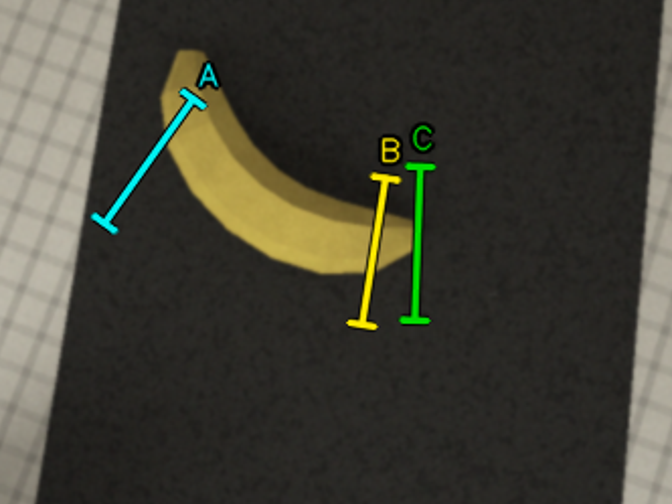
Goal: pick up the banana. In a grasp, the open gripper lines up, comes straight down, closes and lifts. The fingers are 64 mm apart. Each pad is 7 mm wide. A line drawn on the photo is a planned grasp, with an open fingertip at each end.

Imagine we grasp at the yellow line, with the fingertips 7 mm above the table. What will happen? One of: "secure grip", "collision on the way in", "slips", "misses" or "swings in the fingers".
secure grip
